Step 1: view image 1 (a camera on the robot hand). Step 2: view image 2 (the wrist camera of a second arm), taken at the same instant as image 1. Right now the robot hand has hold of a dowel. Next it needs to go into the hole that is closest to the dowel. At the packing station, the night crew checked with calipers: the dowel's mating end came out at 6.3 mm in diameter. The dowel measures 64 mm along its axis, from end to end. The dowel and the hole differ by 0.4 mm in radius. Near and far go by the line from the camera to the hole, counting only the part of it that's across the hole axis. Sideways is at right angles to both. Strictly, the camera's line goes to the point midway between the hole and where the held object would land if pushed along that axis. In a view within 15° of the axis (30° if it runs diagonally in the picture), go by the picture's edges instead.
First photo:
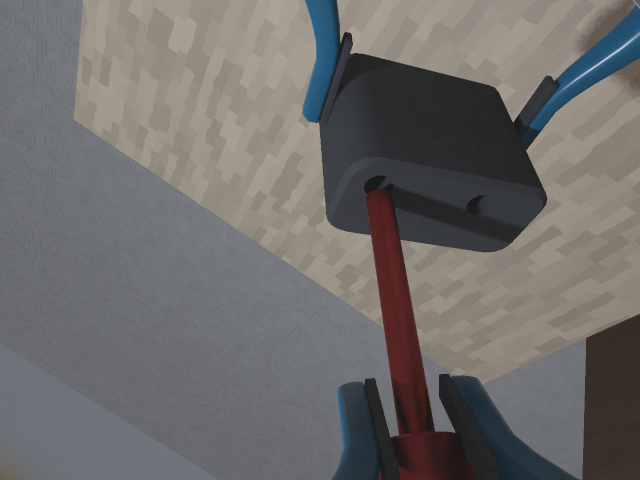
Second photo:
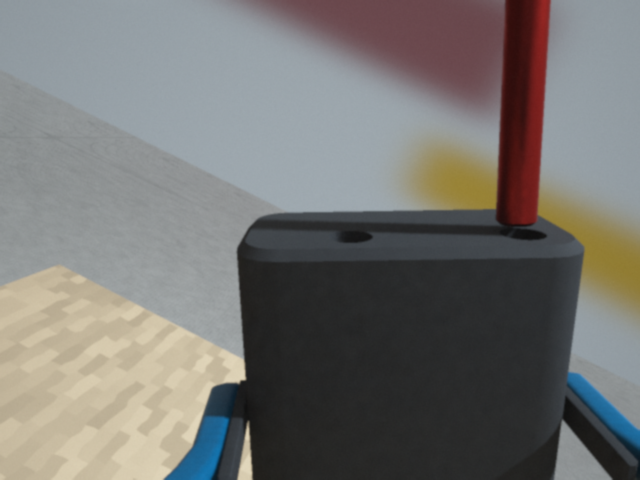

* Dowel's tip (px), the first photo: (378, 195)
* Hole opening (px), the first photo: (379, 186)
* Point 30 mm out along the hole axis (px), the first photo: (398, 295)
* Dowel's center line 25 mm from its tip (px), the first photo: (393, 288)
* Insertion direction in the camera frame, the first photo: [-0.05, -0.77, 0.63]
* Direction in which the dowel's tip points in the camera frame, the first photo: [-0.05, -0.81, 0.59]
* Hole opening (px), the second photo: (522, 233)
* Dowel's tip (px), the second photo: (515, 223)
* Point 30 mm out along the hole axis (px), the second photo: (542, 29)
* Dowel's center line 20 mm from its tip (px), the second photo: (522, 95)
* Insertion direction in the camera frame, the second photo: [0.02, 0.96, 0.27]
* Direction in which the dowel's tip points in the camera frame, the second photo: [0.04, 0.97, 0.22]
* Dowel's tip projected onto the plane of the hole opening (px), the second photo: (515, 230)
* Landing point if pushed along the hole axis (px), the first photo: (378, 192)
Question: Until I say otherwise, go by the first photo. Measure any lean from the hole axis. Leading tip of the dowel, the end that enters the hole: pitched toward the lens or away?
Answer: Toward the lens
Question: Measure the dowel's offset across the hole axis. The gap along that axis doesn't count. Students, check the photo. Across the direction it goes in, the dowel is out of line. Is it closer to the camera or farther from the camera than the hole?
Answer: Farther
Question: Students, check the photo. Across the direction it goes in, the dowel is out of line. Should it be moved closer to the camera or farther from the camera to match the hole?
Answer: Closer
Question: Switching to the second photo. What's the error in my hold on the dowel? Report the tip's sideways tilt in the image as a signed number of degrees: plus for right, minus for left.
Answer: 2°
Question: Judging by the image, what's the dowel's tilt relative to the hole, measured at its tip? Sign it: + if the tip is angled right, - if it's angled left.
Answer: 2°
